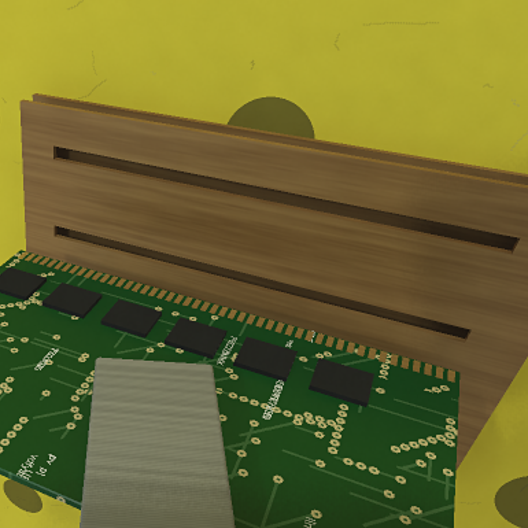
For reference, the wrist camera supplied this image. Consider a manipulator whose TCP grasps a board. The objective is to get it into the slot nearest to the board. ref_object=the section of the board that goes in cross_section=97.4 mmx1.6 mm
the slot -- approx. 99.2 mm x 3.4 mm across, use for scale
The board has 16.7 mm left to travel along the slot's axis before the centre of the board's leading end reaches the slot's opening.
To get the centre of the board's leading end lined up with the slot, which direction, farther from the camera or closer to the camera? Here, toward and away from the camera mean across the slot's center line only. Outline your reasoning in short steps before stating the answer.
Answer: Leading end at (210,305), slot at (236,277)
Gap along the axis ≈ 16.7 mm
Pushed straight in, it lands at (232,270)
Its miss has a component of 3.9 px closer to the camera
Scale that way ≈ 3.69 px/mm
Offset = 3.9 / 3.69 = 1.1 mm
Answer: Farther
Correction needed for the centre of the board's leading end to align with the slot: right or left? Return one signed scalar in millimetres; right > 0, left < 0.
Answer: 1.6
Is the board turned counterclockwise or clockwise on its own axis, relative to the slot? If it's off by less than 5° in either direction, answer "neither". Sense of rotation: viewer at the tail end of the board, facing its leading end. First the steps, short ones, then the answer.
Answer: Across its leading end, its midline runs from (30,254) to (443,370)
Matched to the slot, that would run from (30,254) to (443,370)
So it's rolled about 0°
Answer: neither
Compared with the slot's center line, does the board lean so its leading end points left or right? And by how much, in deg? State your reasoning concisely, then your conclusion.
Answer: Leading end at (210,305)
20 mm back along its center line: (179,355)
If it were straight, that would be at (180,356)
The difference has a component of 1.0 px left
At about 5.15 px/mm, that's 1.0 / 5.15 = 0.2 mm
Its tail end leans asin(0.2 / 20) = 1° that way, so its leading end points right
Answer: Right, 1°
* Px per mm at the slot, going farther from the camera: 3.7
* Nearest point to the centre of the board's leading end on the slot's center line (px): (215,312)
